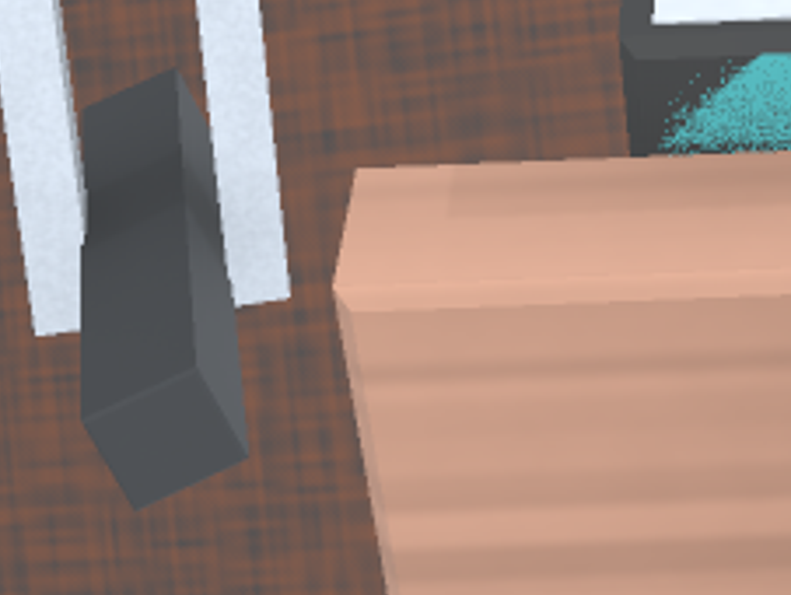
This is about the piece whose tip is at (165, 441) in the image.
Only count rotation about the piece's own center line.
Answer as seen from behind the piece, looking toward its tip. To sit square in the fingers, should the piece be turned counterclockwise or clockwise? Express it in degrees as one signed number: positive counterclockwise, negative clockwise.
19
